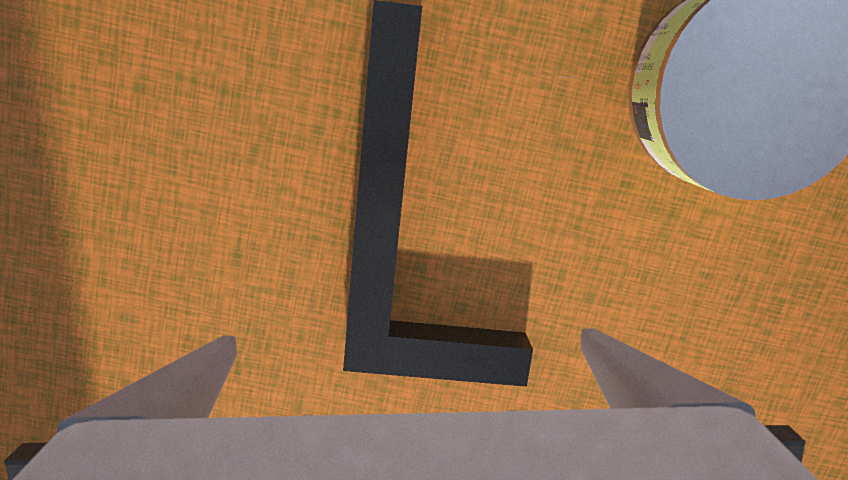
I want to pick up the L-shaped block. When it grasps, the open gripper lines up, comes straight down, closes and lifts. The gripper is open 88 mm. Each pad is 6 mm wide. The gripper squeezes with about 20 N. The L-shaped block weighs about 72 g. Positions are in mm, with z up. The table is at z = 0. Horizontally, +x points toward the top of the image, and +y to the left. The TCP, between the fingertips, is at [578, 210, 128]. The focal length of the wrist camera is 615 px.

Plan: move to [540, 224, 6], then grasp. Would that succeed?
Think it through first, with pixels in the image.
Open fingertips: [283, 305] and [473, 302]
Their height above the table: 6 mm
Way in: clear.
The fingers overlap it by 13 mm from their tips.
Width at the pads: 19 mm
Once gripped, the pads press on it about 5° from head-on.
Weight: about 72 g
Center of mass: [404, 246], 33 mm horizontally from the middle of where it's gripped
The pads can hold that.
Answer: Yes.

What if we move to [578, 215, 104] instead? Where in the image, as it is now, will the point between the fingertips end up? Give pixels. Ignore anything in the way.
[393, 307]

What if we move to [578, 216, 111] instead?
[389, 316]

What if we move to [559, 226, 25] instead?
[373, 278]

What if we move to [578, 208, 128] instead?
[418, 342]

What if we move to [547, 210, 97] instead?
[409, 388]

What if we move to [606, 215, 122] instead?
[392, 228]

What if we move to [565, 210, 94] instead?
[409, 332]

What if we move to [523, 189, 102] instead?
[476, 462]
